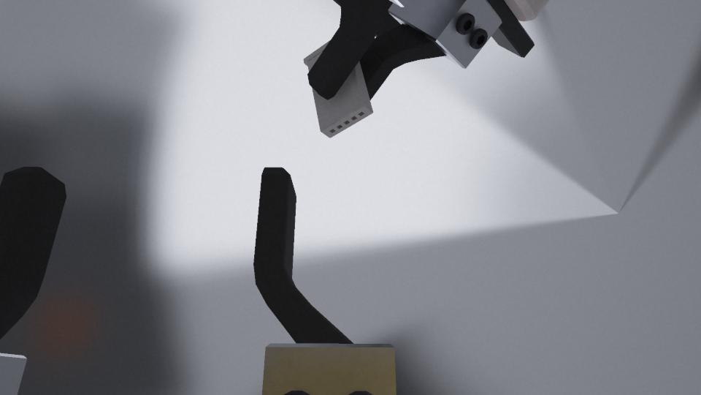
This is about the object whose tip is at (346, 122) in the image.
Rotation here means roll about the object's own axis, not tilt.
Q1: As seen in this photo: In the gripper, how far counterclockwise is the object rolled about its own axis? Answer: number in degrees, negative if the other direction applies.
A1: -7
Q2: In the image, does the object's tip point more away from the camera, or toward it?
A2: Toward
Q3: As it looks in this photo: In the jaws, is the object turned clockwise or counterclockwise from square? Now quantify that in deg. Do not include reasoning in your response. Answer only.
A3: Clockwise, 7°
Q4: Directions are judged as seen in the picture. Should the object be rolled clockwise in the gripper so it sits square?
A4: No
